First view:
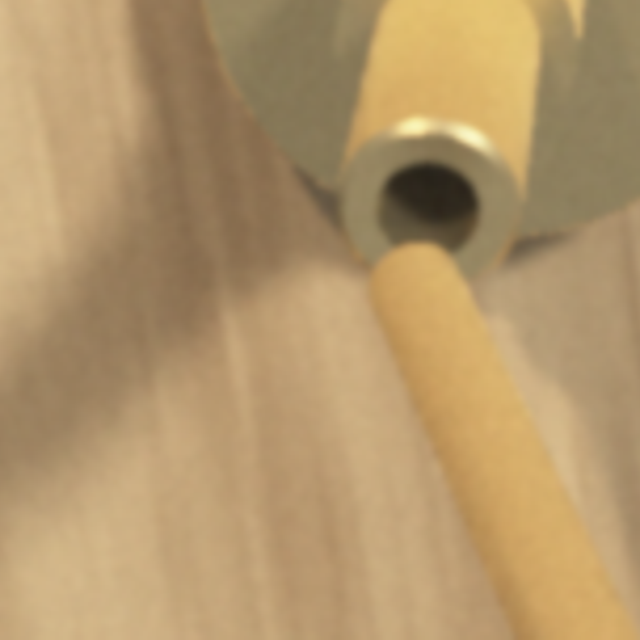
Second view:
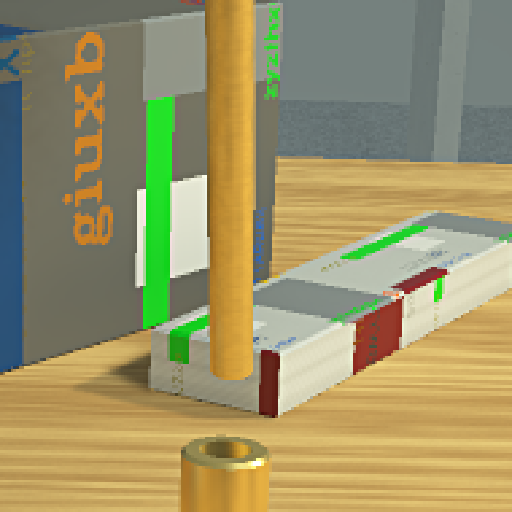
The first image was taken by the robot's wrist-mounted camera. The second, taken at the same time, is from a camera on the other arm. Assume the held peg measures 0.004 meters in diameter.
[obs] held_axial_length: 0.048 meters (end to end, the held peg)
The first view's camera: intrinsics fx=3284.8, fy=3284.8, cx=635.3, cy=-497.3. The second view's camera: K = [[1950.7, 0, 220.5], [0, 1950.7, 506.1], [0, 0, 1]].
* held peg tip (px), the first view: [413, 286]
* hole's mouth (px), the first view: [428, 210]
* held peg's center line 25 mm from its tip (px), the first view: [559, 601]
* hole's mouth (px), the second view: [226, 449]
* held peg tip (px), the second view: [231, 368]
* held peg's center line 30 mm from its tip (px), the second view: [230, 68]
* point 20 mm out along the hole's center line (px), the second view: [234, 241]
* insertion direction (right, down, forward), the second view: [-0.04, 0.93, 0.37]
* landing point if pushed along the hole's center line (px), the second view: [228, 449]
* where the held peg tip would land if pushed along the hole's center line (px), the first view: [428, 205]
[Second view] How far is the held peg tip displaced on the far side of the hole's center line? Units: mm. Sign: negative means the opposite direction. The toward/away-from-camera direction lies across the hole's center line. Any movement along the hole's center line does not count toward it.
0.0
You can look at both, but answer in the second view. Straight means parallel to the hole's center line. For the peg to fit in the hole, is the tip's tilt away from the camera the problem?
Yes
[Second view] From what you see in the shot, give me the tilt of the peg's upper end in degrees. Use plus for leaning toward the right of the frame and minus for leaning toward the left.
-2°
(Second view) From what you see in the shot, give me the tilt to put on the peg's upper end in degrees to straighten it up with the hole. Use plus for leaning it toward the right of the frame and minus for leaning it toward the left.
2°
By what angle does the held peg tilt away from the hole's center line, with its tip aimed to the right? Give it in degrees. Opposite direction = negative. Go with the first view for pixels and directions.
-17
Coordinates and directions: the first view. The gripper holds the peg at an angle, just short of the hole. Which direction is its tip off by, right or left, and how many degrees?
Left, 17 degrees
